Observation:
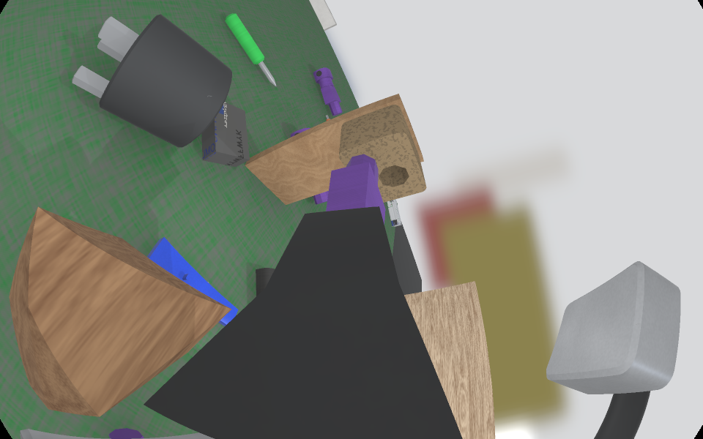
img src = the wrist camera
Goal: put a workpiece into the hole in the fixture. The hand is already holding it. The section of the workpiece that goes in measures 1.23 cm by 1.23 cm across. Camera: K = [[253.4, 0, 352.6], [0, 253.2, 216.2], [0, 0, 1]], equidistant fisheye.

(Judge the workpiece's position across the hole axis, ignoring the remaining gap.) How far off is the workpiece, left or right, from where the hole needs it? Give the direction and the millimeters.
14 mm left
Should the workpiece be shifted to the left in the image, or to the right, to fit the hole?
It should be shifted to the right.
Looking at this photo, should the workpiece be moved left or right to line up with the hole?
It should be moved right.
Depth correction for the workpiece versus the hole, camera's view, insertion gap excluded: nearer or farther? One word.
farther
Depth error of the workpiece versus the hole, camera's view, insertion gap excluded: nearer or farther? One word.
nearer
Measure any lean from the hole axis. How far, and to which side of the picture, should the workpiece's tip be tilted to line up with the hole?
3° to the left
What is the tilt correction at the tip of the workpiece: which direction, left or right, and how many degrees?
Left, 3°
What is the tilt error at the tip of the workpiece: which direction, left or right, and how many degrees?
Right, 3°
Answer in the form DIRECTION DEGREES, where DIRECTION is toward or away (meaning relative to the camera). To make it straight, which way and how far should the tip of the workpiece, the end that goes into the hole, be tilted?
toward 8
